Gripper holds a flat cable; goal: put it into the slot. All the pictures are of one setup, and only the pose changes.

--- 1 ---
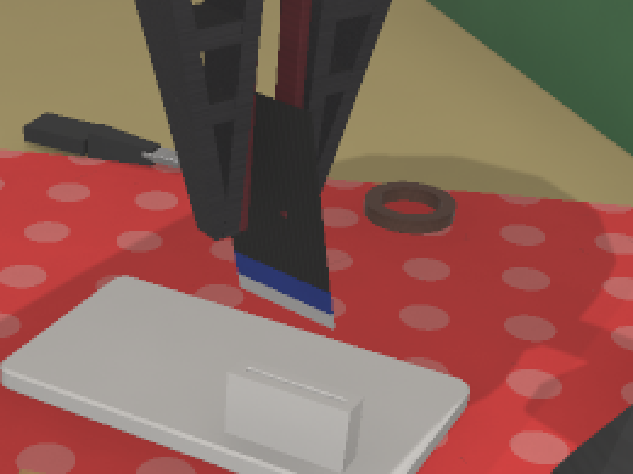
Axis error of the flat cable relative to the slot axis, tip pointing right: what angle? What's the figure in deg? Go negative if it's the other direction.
9
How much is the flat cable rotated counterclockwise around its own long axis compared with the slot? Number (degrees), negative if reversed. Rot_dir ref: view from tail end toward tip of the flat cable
-9
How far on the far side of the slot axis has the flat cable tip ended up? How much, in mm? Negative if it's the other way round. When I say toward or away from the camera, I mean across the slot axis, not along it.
-7.2
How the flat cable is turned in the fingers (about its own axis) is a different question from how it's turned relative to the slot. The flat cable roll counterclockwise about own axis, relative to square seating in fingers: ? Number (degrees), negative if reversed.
16
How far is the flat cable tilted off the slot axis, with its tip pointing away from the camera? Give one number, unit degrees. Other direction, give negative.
19
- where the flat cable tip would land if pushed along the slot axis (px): (278, 402)
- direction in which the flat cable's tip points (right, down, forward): [0.17, 0.55, 0.81]

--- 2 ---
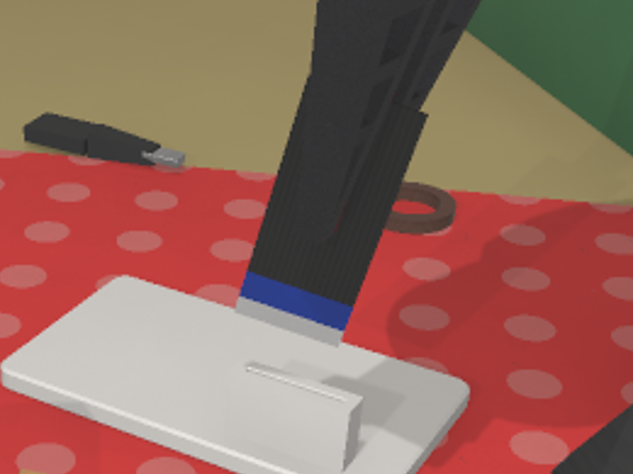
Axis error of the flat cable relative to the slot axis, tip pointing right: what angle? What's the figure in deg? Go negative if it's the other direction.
-12
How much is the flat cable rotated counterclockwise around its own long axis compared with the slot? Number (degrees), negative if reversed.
17
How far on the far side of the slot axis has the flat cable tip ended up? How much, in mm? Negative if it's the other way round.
-2.1
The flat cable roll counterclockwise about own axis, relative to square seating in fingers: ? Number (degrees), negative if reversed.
21
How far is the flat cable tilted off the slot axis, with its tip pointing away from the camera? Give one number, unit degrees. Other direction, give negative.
4
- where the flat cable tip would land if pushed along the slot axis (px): (280, 388)
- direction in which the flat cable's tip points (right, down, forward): [-0.22, 0.71, 0.67]

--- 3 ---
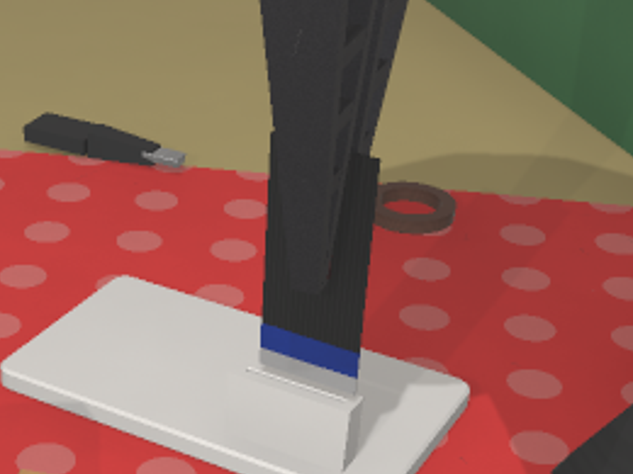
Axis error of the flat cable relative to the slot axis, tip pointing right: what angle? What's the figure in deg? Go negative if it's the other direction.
1
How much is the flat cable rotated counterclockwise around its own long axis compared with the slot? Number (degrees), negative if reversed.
-1
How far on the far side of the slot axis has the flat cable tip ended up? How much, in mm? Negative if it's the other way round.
-0.7
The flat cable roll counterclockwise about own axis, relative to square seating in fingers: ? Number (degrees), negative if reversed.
-8
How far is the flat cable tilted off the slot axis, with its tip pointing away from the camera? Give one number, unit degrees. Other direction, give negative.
3
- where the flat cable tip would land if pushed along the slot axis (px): (305, 387)
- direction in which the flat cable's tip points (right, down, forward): [0.01, 0.76, 0.65]

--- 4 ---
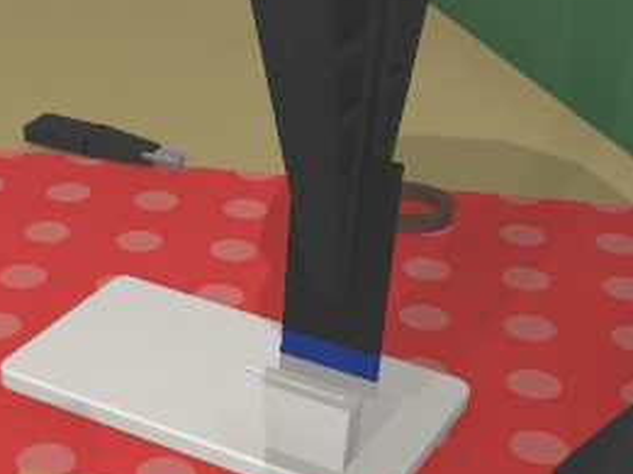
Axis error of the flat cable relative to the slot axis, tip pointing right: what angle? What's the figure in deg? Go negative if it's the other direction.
1
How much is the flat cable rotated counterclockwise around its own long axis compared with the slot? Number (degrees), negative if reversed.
0
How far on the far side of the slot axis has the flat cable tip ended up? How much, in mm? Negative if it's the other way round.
1.5
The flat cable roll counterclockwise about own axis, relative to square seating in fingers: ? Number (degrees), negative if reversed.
0
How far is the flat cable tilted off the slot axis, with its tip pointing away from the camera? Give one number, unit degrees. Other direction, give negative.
1
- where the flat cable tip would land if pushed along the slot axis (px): (326, 383)
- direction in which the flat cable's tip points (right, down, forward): [0.00, 0.77, 0.64]

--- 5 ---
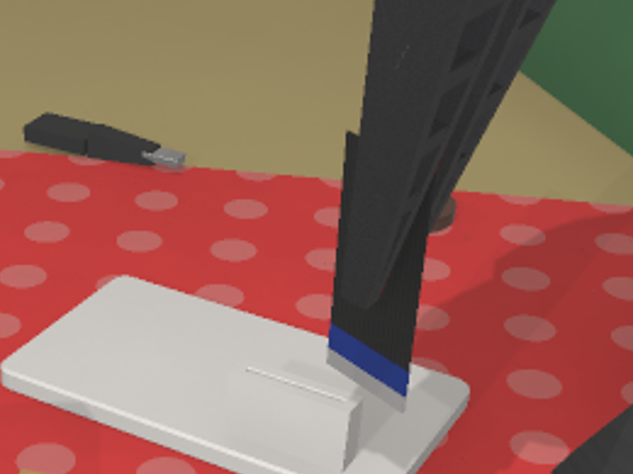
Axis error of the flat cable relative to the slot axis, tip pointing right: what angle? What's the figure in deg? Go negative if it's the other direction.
1
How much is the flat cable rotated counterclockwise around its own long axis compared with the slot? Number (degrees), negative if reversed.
-22
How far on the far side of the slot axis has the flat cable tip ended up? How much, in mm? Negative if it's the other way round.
-4.7
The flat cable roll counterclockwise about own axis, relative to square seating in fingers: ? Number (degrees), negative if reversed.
-19
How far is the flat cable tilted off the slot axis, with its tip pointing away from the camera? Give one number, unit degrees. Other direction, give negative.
3
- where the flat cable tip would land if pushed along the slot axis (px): (362, 403)
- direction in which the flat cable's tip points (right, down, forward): [0.01, 0.75, 0.66]

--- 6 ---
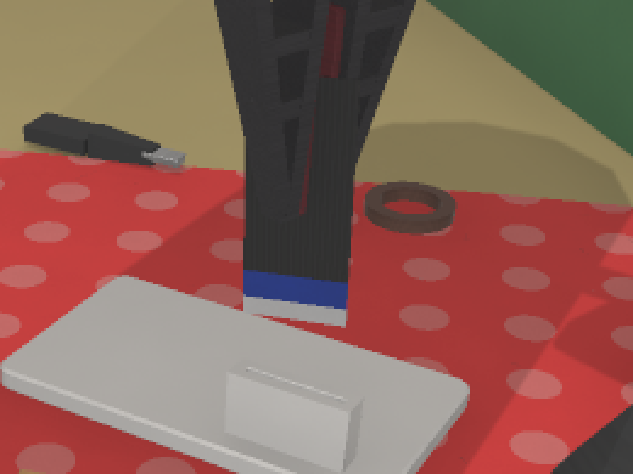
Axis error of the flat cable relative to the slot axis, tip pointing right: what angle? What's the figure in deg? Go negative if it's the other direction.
3
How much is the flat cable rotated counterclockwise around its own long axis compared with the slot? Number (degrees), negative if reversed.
12
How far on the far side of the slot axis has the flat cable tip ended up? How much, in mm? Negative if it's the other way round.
10.2
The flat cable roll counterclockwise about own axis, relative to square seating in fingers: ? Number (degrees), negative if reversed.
32
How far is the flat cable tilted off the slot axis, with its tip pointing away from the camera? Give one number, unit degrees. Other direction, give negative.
-1
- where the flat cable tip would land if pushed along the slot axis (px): (290, 358)
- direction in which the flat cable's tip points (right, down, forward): [0.03, 0.80, 0.59]
